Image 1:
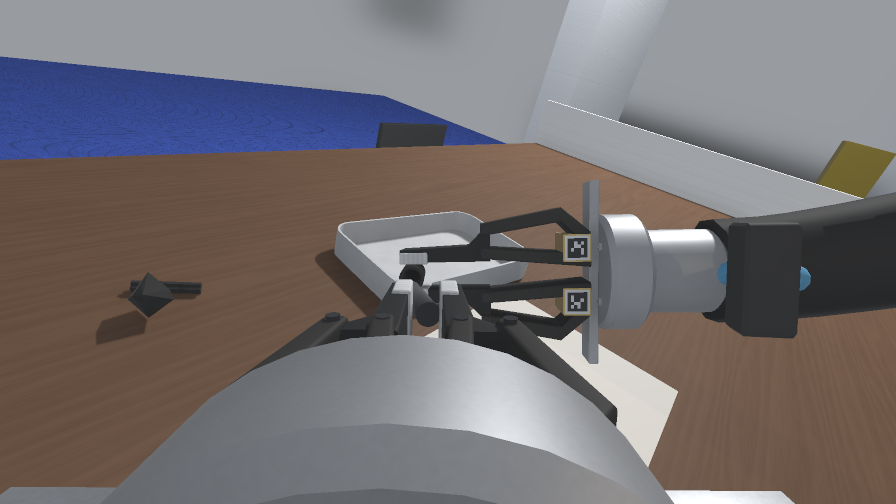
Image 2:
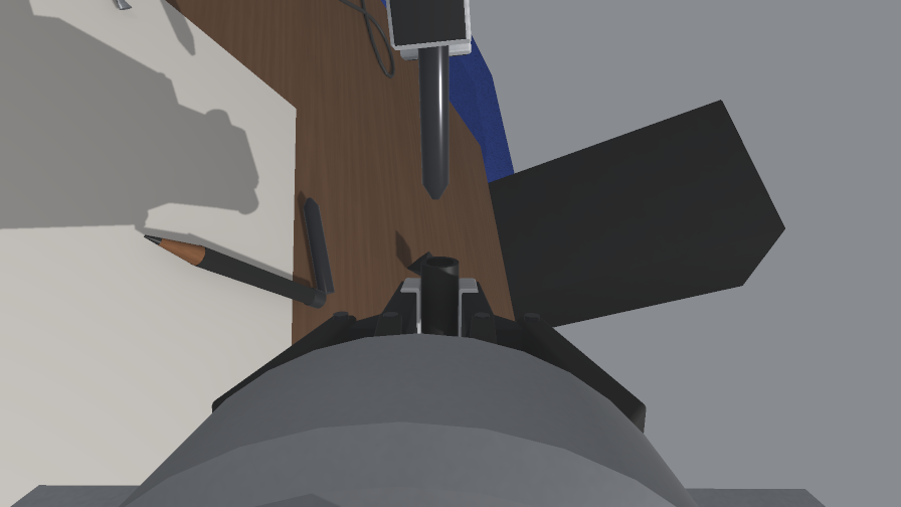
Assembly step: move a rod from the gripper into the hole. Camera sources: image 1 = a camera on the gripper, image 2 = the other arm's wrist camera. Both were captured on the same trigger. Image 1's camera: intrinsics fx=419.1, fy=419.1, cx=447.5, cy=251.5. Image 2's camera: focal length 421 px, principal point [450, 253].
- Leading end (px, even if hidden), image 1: [409, 288]
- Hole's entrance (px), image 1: [411, 278]
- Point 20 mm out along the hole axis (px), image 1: [409, 283]
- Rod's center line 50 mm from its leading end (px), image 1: [423, 307]
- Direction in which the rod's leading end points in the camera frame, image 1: [-0.21, -0.08, 0.97]
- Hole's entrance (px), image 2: [439, 261]
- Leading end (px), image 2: [435, 198]
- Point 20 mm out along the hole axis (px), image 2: [440, 213]
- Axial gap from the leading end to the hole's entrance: 25.7 mm
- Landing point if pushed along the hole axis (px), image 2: [435, 262]
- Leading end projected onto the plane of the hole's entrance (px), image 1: [412, 281]
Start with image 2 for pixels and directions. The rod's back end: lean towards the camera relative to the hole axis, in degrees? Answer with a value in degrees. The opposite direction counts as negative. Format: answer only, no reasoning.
10
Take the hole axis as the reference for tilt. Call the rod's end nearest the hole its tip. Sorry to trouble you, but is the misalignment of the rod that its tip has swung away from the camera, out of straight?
Yes
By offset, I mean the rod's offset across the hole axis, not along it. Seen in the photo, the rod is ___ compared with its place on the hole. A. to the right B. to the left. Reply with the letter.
B
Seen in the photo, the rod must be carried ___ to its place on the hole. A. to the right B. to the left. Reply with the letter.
A
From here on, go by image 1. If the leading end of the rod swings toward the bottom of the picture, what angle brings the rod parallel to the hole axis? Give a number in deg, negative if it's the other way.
0
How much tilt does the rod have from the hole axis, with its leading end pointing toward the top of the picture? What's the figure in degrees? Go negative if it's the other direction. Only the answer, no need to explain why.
0
